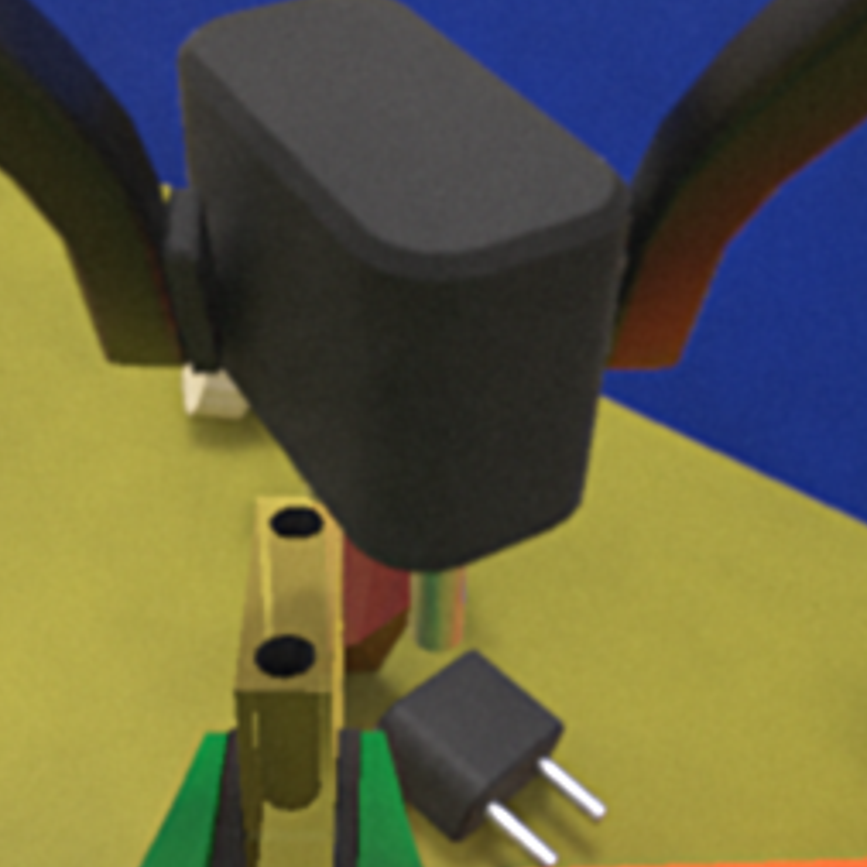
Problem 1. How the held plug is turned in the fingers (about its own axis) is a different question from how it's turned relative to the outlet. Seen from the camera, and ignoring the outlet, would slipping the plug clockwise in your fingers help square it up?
Yes
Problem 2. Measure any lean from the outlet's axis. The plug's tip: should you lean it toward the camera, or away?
toward
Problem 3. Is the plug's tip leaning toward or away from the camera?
It's leaning away from the camera.
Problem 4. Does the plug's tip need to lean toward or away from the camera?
It needs to lean toward the camera.
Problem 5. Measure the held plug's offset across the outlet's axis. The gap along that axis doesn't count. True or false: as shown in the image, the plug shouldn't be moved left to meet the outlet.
False
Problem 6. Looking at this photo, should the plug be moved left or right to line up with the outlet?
It should be moved left.
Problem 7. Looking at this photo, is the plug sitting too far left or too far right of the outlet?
It's sitting too far right.
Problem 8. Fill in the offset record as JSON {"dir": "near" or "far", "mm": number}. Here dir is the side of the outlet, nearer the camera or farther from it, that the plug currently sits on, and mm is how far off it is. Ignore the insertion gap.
{"dir": "near", "mm": 7.0}
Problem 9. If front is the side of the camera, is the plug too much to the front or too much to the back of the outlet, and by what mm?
Too much to the front, 7.0 mm.
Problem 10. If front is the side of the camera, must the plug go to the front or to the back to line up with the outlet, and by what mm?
To the back, 7.0 mm.
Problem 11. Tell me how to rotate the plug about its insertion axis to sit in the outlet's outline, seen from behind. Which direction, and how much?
Clockwise, 29 degrees
